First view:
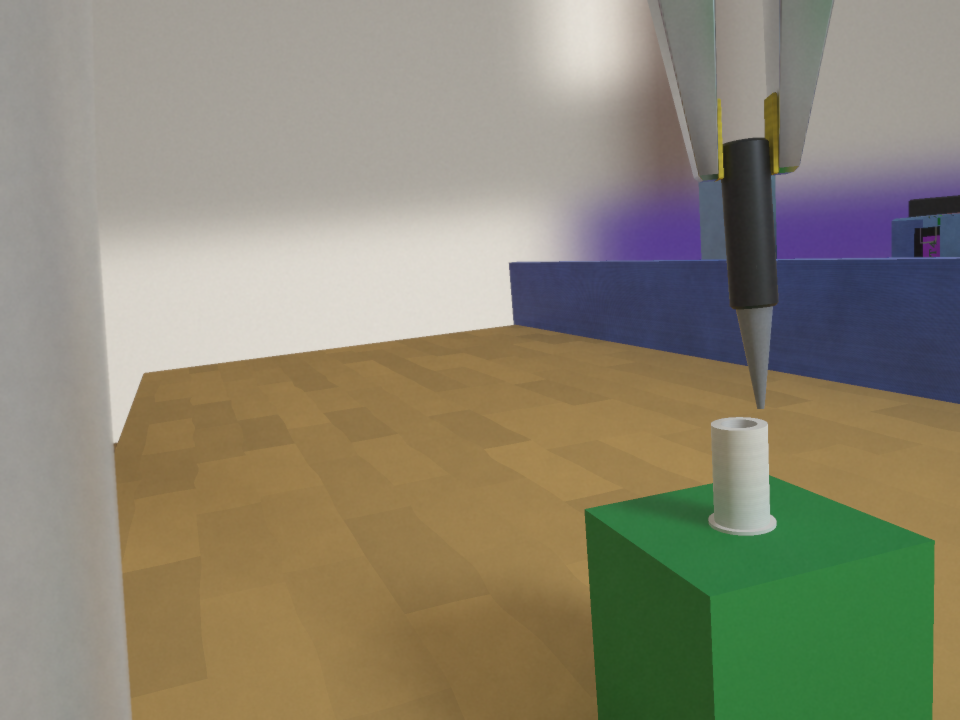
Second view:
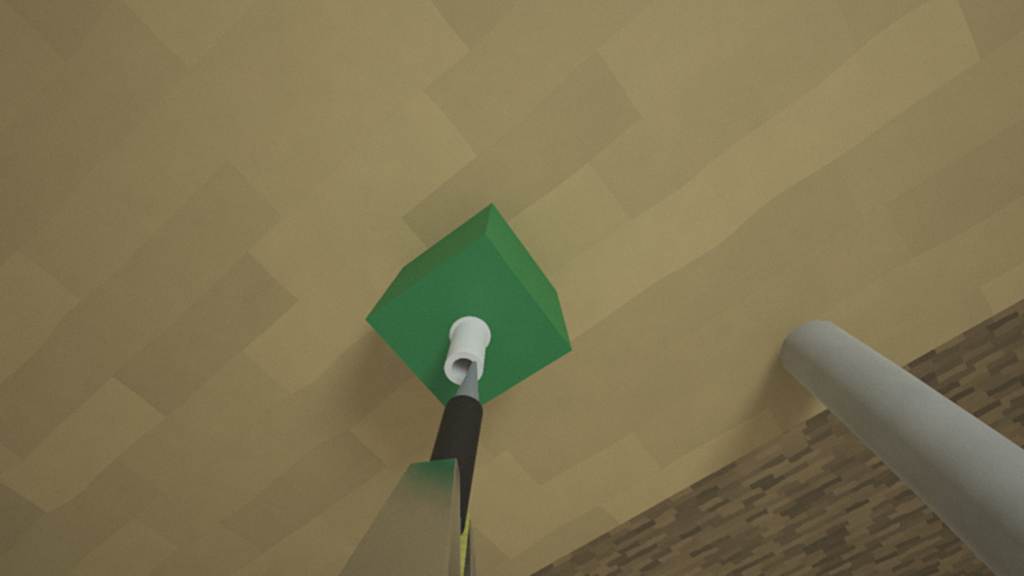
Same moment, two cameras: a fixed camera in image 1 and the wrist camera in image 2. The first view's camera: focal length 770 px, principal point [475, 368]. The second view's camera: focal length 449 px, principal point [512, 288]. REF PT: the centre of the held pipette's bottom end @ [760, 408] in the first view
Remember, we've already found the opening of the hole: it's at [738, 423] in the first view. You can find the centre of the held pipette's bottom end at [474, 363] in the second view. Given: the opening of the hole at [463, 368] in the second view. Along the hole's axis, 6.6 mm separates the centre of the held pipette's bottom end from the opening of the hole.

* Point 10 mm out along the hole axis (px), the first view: [738, 394]
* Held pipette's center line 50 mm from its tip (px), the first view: [750, 255]
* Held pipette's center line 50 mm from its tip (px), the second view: [457, 439]
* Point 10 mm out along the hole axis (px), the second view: [461, 380]
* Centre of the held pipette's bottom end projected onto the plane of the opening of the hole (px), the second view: [475, 355]
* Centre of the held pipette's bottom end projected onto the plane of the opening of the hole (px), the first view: [761, 428]

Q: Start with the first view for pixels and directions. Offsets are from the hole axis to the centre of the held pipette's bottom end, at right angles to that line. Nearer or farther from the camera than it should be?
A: nearer

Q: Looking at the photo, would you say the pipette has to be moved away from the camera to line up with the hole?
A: Yes

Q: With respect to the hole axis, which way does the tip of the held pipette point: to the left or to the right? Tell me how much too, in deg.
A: Right, 2°

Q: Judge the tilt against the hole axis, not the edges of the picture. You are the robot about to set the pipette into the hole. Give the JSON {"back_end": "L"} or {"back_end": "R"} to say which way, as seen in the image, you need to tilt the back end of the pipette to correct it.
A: {"back_end": "R"}

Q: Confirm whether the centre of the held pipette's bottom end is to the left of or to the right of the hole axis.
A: Right

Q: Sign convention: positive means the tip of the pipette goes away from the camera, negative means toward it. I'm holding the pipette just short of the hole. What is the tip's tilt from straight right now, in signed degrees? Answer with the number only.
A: -3

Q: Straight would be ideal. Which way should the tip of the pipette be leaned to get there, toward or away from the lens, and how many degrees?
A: Away from the lens, 3°

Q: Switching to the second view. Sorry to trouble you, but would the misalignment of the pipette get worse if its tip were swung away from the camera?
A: No

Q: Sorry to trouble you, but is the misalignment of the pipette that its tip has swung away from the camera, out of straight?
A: No
